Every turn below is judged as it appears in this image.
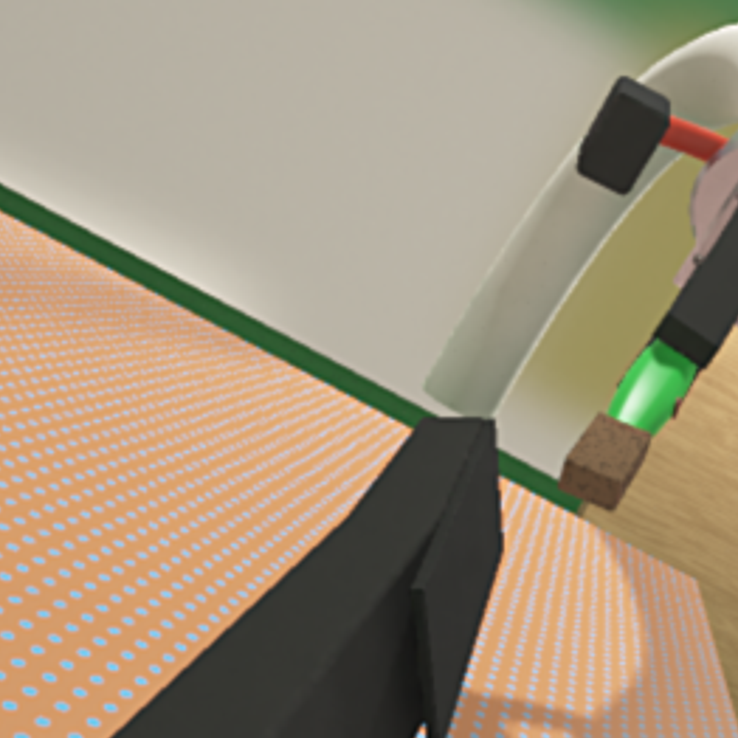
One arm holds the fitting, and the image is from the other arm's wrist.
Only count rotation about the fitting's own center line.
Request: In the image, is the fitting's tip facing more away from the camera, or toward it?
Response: toward
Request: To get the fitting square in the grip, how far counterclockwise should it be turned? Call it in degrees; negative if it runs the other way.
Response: -14
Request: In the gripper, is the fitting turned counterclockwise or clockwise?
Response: counterclockwise
